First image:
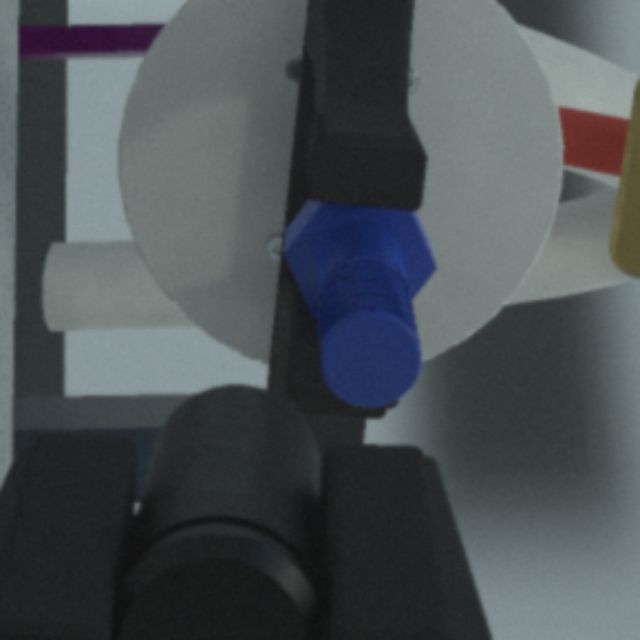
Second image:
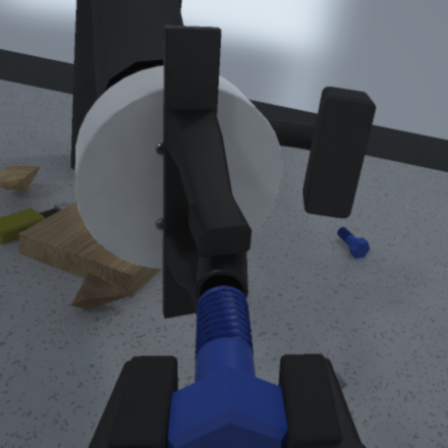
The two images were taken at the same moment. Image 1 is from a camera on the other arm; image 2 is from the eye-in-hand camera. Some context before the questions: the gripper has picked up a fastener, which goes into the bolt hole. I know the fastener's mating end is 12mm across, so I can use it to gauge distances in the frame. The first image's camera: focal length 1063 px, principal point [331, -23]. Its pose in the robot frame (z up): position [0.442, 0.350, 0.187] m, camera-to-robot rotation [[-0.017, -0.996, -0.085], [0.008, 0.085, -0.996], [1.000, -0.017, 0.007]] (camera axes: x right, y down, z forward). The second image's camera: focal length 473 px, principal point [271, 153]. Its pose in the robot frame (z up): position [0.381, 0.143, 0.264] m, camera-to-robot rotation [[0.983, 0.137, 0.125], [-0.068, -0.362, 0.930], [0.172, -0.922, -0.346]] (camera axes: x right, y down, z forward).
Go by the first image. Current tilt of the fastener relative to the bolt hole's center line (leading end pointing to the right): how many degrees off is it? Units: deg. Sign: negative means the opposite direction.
0
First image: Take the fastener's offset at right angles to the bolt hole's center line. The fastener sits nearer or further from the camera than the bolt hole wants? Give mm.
Further, 0.8 mm.
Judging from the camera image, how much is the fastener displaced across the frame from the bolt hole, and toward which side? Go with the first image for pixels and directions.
13.8 mm toward the right
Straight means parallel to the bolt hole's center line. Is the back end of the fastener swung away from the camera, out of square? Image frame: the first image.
No
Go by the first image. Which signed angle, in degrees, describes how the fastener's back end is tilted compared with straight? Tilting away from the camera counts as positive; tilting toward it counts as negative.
-3°
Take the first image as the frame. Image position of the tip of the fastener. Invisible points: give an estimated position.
[371, 361]
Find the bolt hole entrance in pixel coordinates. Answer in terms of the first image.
[236, 461]
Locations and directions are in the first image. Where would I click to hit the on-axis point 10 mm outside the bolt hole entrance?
[242, 408]
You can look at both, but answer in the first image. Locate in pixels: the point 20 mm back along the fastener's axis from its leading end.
[363, 286]
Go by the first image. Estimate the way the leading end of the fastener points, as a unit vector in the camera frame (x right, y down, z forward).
[0.02, 0.14, -0.99]
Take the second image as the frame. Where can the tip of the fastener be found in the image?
[222, 305]
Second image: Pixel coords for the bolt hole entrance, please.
[221, 292]
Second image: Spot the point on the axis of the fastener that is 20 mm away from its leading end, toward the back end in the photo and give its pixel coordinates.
[225, 375]
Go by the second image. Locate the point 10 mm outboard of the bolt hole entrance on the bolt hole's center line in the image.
[220, 316]
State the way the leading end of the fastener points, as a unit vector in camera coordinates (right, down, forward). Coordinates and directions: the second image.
[-0.12, -0.37, 0.92]
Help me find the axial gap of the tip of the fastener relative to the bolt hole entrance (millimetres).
22.1
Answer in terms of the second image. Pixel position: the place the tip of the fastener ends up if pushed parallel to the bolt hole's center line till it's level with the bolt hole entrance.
[225, 251]
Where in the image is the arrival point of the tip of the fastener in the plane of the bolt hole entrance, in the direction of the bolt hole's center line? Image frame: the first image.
[385, 467]
